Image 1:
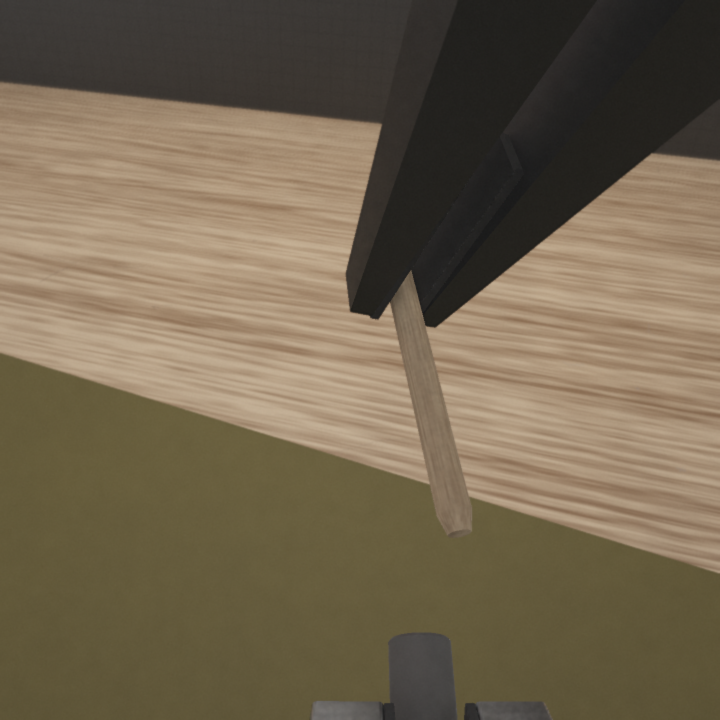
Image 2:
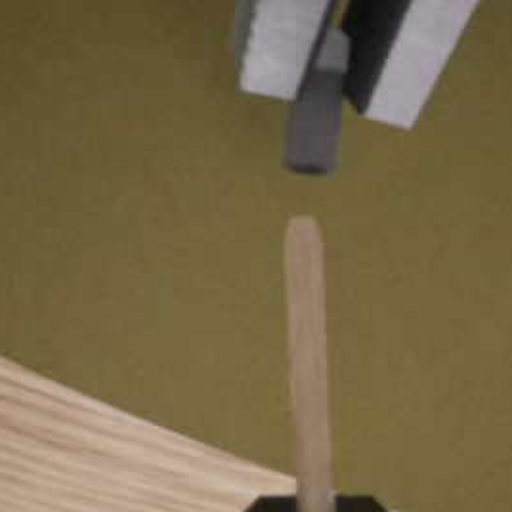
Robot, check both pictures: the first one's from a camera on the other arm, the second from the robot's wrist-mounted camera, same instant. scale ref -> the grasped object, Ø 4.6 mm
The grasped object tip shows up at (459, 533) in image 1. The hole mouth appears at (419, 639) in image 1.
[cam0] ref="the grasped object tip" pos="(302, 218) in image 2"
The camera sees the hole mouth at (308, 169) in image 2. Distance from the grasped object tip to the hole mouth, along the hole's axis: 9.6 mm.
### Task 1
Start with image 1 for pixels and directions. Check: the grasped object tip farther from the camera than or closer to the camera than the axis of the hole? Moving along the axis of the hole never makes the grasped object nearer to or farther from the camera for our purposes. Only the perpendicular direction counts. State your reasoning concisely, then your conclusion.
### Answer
Image 1: tip at (459, 533), hole at (419, 639)
Image 2: tip at (302, 218), hole at (308, 169)
Let g be the gap along the axis, d the offset away from image 1's camera, and s the offset to the right in image 1
s ≈ 6.3 mm
In image 1 it looks 11.9 mm out along the axis: 0.98 g - 0.21 d + 0.01 s = 11.9
In image 2 it looks -0.1 mm across the axis (right is positive): -0.46 d - 0.89 s = -0.1
Solving: g = 9.5 mm, d = -12.0 mm
Answer: closer
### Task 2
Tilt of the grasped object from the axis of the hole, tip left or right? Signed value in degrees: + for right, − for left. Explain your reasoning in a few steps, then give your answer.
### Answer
Tip at (459, 533)
30 mm back along its center line: (414, 342)
If it were straight, that would be at (439, 347)
The difference has a component of 25.2 px left
At about 6.46 px/mm, that's 25.2 / 6.46 = 3.9 mm
Its tail end leans asin(3.9 / 30) = 7° that way, so its tip points right
Answer: 7
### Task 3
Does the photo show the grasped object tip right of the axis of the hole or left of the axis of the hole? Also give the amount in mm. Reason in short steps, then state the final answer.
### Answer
Tip at (459, 533), hole at (419, 639)
Gap along the axis ≈ 9.6 mm
Pushed straight in, it lands at (467, 614)
Its miss has a component of 50.4 px right
Scale that way ≈ 8.04 px/mm
Offset = 50.4 / 8.04 = 6.3 mm
Answer: right, 6.3 mm
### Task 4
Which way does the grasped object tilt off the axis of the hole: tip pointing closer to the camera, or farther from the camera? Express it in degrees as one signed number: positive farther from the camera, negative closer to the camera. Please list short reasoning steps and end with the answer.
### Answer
Tip at (459, 533)
30 mm back along its center line: (414, 342)
If it were straight, that would be at (439, 347)
The difference has a component of 8.4 px closer to the camera
At about 3.98 px/mm, that's 8.4 / 3.98 = 2.1 mm
Its tail end leans asin(2.1 / 30) = 4° that way, so its tip points farther from the camera
Answer: 4
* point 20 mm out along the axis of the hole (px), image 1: (411, 498)
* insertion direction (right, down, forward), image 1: [0.00, 0.80, -0.60]
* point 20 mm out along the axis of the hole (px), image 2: (293, 299)
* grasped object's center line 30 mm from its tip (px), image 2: (312, 452)
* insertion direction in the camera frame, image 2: [0.11, -0.99, -0.06]
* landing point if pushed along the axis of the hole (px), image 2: (310, 145)
